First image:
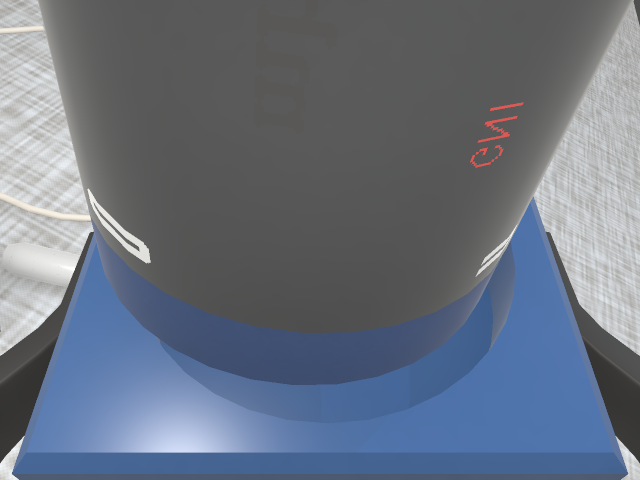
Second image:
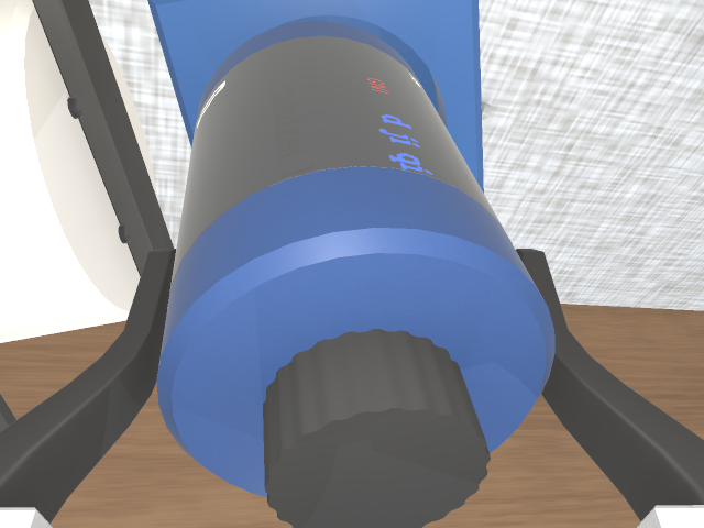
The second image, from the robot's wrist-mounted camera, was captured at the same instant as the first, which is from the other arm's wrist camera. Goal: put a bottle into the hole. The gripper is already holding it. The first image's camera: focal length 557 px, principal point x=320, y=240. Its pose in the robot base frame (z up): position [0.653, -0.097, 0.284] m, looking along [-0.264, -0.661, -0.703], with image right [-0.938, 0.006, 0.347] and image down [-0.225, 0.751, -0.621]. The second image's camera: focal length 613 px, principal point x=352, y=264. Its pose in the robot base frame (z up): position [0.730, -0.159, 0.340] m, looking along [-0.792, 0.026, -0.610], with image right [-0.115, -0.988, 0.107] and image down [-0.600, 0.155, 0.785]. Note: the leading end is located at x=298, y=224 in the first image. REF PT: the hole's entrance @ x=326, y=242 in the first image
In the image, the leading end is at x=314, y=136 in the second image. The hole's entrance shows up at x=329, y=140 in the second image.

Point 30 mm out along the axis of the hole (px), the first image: x=328, y=78
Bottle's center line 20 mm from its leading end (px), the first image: x=313, y=104
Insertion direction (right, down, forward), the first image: [0.00, 0.64, 0.77]
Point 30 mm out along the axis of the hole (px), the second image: x=330, y=192
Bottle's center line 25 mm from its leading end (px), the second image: x=325, y=192
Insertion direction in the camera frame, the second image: [-0.03, -0.53, 0.85]
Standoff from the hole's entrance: 7.5 mm
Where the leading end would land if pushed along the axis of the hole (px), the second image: x=315, y=126
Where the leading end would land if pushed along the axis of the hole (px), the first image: x=299, y=256
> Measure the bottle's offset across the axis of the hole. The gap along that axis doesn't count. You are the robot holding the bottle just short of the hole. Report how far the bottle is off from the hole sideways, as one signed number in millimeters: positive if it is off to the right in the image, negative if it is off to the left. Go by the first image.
-4.2 mm
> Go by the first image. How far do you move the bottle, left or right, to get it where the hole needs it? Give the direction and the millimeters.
4.2 mm right
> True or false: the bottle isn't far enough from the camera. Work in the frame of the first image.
True
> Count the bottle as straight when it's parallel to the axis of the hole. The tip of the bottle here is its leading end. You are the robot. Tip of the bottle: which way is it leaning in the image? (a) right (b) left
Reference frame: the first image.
b
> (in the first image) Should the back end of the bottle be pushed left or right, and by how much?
Left, 7°
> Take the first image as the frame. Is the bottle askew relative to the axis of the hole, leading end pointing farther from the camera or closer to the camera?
Closer
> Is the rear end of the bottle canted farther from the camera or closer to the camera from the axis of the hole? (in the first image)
Farther
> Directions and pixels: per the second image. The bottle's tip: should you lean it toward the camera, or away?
away
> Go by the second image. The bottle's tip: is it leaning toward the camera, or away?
toward
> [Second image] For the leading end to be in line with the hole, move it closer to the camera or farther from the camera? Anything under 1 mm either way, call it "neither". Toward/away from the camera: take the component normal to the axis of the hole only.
Farther
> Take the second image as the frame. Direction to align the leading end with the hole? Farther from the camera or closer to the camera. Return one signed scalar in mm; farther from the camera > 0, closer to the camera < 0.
+3.5
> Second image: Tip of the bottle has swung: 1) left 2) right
1
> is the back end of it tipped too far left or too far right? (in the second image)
right
